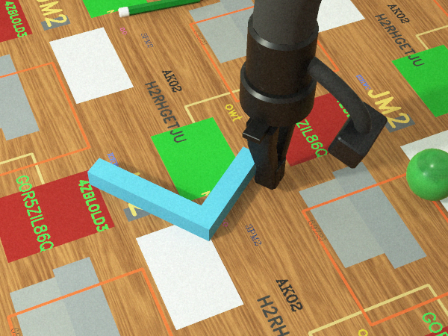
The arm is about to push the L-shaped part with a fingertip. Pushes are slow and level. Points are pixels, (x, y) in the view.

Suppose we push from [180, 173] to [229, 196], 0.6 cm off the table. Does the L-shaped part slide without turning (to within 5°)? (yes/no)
no
